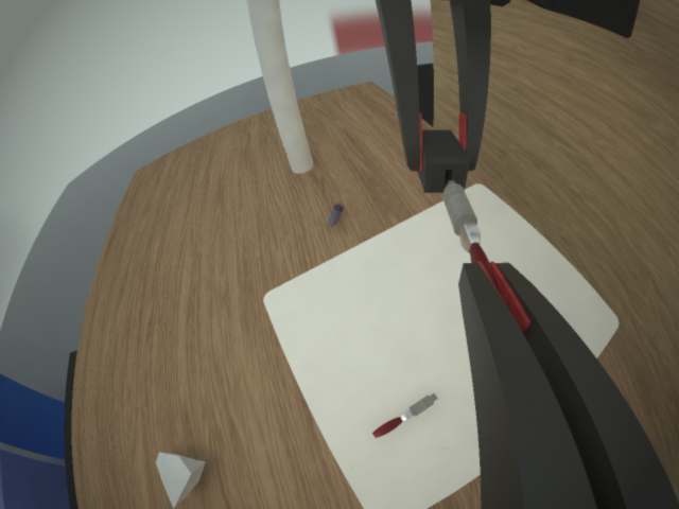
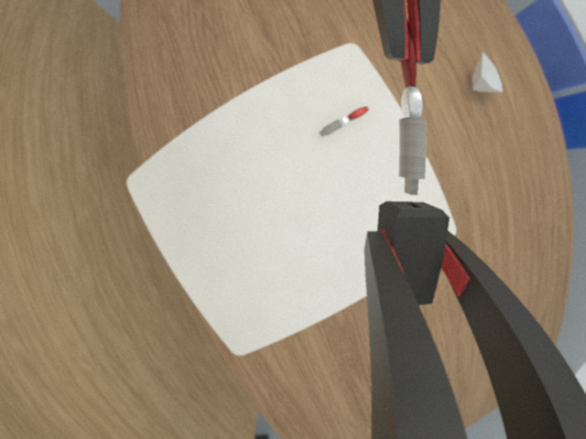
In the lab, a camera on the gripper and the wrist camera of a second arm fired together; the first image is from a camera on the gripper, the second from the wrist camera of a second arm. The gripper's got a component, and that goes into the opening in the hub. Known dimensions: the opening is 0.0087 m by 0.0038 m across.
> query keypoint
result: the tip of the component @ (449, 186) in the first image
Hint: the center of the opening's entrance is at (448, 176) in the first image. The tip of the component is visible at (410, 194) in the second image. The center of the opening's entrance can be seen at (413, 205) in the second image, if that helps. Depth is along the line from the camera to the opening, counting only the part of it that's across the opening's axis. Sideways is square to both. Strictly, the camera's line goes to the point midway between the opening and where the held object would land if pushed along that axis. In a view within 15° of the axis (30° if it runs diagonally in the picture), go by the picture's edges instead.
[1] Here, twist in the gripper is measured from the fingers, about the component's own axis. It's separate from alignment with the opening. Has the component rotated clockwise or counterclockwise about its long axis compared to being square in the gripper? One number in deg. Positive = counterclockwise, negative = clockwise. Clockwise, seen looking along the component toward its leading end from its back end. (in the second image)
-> 0
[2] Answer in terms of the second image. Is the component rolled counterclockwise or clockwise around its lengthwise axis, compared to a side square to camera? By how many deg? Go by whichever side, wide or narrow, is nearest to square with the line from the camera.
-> 22° counterclockwise
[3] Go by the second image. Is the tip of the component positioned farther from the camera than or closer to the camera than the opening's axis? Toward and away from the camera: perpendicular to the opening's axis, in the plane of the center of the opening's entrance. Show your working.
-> The second image: leading end at (410, 194), opening at (413, 205)
The first image: leading end at (449, 186), opening at (448, 176)
Let g be the gap along the axis, d the offset away from the second image's camera, and s the offset to the right in the second image
s ≈ -1.7 mm
In the second image it looks 4.6 mm out along the axis: 0.99 g + 0.17 d = 4.6
In the first image it looks -1.6 mm across the axis (right is positive): -0.81 d - 0.59 s = -1.6
Solving: g = 4.1 mm, d = 3.2 mm
Answer: Farther
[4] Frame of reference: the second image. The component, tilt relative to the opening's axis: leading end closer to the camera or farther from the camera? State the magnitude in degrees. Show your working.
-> If it were straight, the component would be seen about 83° from end-on
It's seen about 83° from end-on
Its back end leans 83 - 83 = 0°
Answer: 0°
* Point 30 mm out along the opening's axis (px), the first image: (463, 212)
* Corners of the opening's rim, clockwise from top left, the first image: (445, 169), (452, 169), (450, 183), (444, 183)
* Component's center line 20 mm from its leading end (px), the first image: (459, 210)
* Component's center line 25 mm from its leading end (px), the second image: (412, 134)
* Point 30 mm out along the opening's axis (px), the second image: (416, 131)
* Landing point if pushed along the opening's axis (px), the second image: (409, 203)
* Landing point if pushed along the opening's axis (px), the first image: (448, 182)
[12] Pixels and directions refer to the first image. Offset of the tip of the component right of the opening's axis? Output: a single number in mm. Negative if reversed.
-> -1.6
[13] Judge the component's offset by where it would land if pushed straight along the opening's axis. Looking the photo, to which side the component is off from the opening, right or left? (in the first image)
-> Left
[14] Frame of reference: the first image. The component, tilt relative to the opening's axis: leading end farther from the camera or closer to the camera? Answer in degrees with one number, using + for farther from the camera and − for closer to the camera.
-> 0
